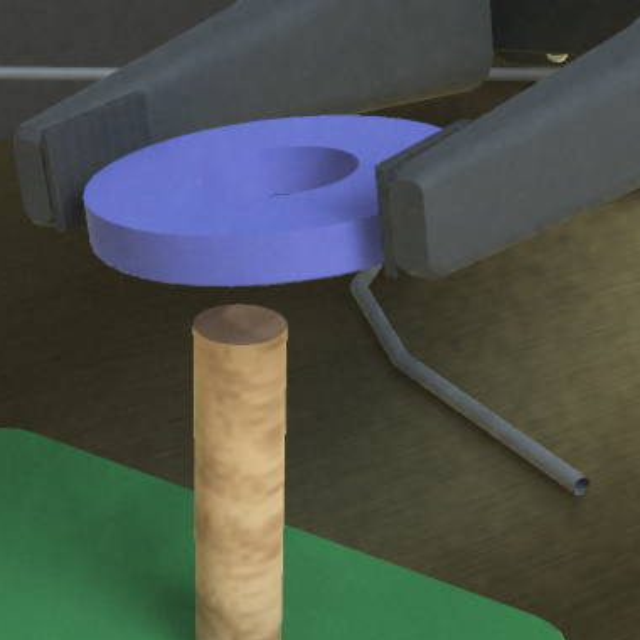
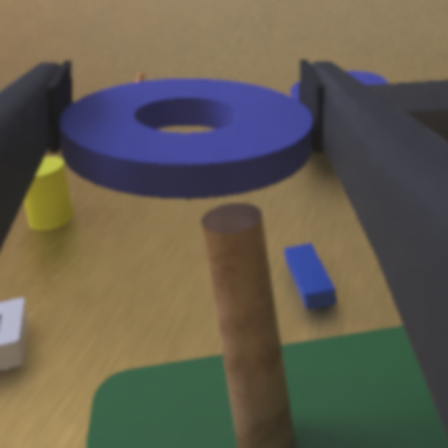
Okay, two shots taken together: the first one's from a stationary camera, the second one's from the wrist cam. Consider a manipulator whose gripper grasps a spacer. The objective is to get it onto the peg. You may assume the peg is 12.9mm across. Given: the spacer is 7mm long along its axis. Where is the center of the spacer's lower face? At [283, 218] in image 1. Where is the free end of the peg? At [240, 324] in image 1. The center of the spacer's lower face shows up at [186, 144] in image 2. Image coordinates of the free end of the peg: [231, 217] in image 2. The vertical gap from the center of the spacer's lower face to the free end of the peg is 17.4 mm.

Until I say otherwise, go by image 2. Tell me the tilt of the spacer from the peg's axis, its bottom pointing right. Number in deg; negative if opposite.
-8.6
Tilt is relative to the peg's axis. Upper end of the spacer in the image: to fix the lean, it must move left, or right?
left
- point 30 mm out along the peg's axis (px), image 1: [241, 115]
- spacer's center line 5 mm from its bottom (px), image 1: [279, 181]
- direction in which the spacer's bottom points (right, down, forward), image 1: [0.09, 0.90, 0.42]
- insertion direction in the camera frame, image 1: [-0.04, 0.87, 0.49]
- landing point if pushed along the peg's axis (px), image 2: [199, 222]
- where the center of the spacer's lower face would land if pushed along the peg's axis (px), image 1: [281, 337]
